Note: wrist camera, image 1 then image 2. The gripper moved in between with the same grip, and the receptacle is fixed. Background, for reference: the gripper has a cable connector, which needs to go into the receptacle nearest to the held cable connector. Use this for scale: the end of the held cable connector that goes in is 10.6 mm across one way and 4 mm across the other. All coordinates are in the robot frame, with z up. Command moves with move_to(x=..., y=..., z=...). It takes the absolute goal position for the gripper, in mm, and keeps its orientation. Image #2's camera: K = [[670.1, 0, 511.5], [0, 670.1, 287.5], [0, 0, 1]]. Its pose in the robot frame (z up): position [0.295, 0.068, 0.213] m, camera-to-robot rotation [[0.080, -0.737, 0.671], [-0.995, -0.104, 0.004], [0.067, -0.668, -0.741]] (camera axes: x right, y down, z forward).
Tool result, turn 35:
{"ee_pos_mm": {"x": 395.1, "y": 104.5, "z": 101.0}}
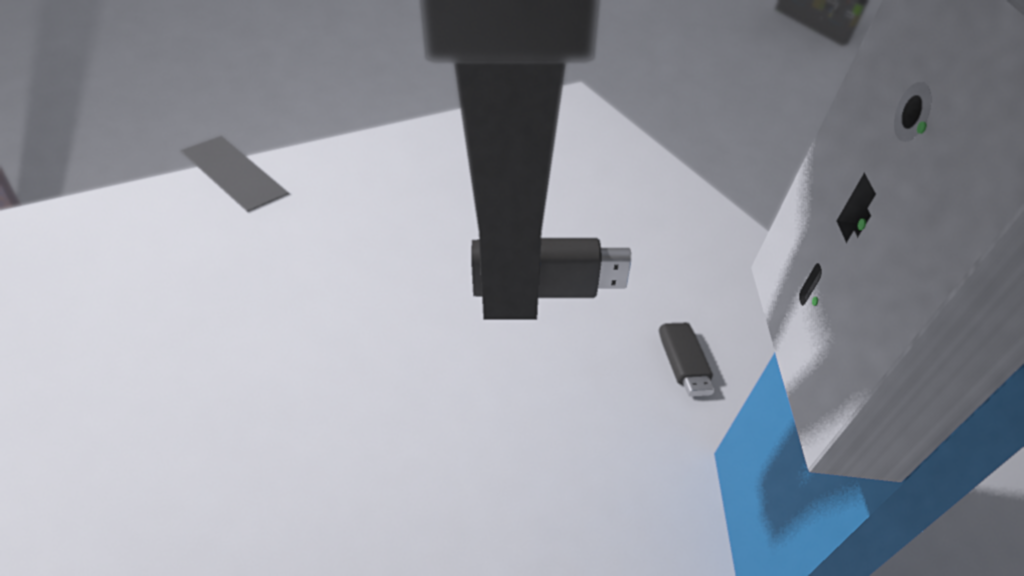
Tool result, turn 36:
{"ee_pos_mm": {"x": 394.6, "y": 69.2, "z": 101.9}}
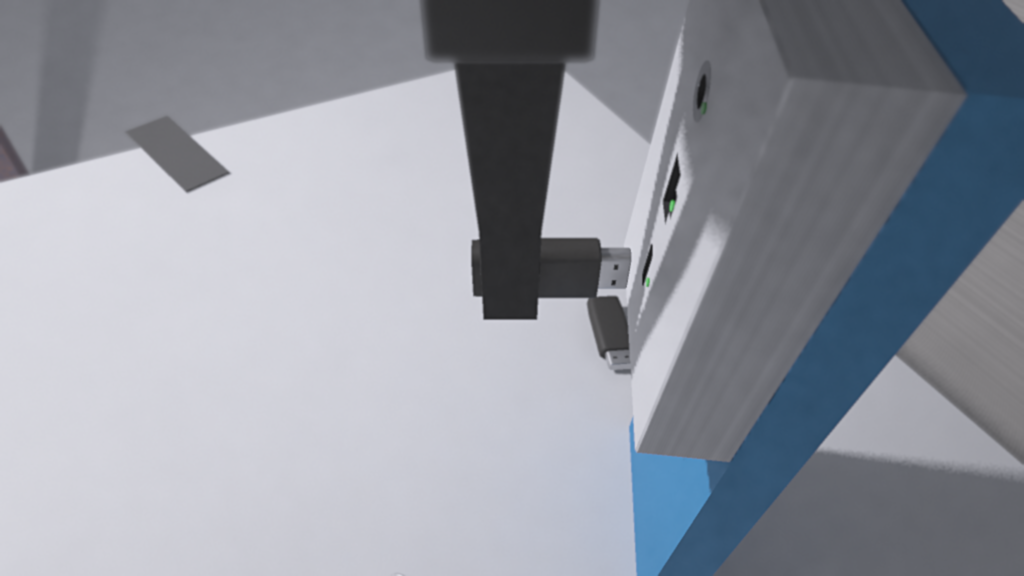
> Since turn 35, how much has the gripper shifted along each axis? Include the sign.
{"x": -0.5, "y": -35.3, "z": 0.9}
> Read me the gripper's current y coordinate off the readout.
69.2 mm
